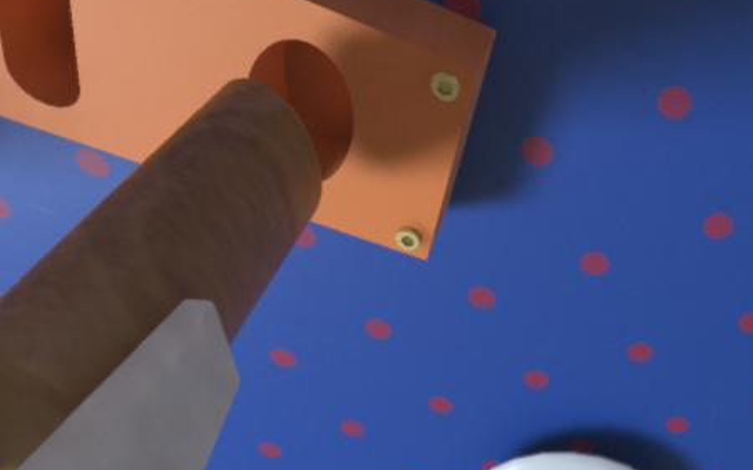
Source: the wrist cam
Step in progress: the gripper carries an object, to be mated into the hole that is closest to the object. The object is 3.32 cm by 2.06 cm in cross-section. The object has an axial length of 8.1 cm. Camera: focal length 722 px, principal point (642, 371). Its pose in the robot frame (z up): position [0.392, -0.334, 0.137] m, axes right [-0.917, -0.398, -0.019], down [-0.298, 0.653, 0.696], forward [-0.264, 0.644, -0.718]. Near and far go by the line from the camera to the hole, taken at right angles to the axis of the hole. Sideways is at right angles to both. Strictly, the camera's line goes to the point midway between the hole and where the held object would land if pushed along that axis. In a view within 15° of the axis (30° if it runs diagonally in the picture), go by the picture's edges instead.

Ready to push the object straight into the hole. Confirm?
Not yet. Turn the object 19° clockwise, as seen from its rear end. Then push it straight in.
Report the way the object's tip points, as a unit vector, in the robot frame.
[0.00, 0.00, -1.00]
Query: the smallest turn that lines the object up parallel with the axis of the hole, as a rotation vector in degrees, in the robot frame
[0, 0, 0]
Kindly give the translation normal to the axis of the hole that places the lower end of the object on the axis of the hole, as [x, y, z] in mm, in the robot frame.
[0.1, -0.4, 0.0]
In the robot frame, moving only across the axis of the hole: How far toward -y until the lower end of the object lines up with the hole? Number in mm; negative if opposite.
0.4
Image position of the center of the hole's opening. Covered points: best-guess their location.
(299, 117)
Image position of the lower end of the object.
(271, 153)
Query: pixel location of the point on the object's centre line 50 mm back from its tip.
(152, 301)
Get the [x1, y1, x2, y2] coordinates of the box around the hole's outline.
[244, 39, 353, 184]
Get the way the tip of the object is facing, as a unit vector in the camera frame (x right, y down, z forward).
[0.02, -0.70, 0.72]
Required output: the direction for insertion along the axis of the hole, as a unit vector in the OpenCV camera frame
[0.02, -0.70, 0.72]
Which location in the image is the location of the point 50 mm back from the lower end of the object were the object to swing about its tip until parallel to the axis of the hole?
(152, 301)
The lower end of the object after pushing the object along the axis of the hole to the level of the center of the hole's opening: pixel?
(299, 118)
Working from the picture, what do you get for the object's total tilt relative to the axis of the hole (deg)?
0°
